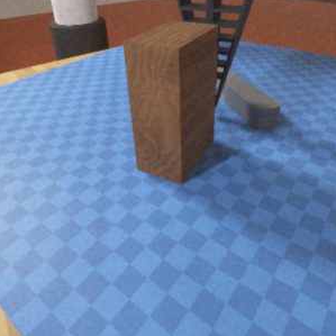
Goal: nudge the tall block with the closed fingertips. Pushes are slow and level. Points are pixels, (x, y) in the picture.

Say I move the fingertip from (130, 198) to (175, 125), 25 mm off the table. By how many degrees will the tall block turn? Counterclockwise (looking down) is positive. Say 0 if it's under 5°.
0
